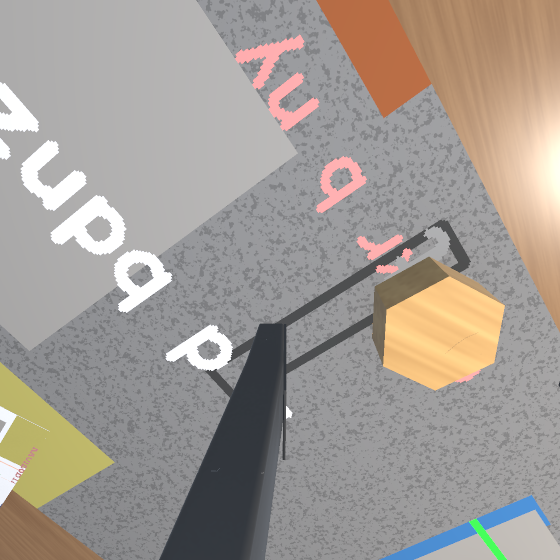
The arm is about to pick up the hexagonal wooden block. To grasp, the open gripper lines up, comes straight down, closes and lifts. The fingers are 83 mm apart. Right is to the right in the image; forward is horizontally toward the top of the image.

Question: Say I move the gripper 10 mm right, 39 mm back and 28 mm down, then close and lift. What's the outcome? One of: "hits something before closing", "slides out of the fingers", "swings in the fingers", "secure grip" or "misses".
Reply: misses
